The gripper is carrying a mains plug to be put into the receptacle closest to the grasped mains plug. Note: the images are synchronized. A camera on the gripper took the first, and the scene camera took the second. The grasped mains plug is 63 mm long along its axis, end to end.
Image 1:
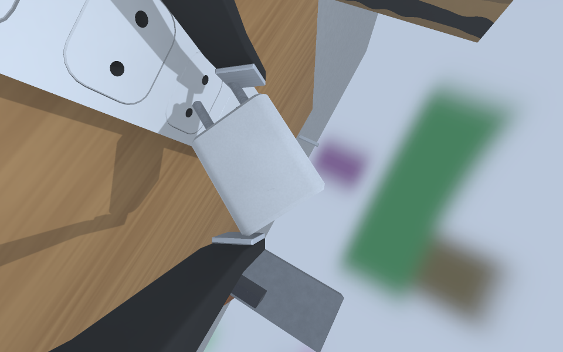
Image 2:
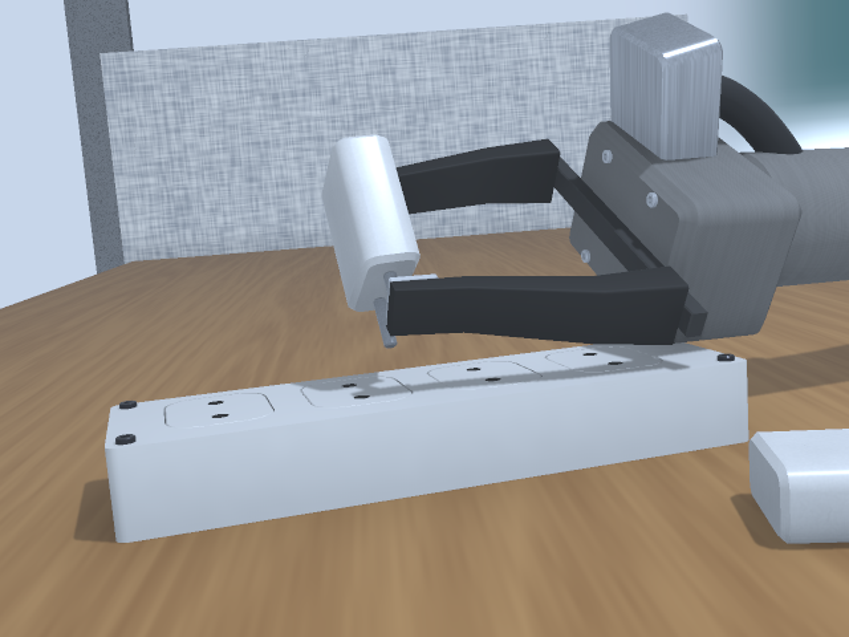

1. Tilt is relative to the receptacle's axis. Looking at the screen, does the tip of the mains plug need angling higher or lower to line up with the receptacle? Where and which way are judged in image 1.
Lower

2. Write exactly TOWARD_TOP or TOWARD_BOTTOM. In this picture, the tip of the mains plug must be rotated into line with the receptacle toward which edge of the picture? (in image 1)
TOWARD_BOTTOM

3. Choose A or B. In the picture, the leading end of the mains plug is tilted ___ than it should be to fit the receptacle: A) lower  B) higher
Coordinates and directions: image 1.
B

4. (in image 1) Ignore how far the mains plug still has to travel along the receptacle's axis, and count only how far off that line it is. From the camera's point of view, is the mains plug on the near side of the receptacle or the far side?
The near side.

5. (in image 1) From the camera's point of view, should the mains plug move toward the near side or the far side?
Toward the far side.

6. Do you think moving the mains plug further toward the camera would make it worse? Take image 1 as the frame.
Yes

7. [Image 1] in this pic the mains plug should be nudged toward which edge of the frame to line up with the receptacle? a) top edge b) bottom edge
b

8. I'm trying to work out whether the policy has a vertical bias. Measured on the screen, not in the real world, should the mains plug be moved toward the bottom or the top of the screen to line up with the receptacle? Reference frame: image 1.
Bottom

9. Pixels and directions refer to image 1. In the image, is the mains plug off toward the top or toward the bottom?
Top

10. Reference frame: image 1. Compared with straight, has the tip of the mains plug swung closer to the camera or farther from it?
farther

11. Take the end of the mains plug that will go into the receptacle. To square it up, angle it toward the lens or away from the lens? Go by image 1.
Toward the lens
